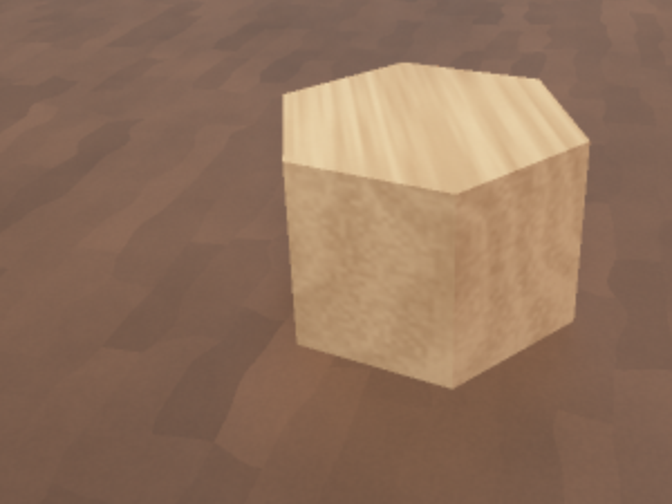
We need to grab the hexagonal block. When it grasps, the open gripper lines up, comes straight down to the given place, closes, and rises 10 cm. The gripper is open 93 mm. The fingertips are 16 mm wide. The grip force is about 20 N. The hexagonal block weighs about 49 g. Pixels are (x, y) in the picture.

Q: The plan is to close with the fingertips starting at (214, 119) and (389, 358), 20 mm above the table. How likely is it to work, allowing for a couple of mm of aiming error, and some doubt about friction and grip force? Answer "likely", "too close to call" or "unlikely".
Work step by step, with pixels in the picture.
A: Way in: clear.
The fingers overlap it by 16 mm from their tips.
They meet a corner or a slope.
That's too steep for friction to hold.
Answer: unlikely
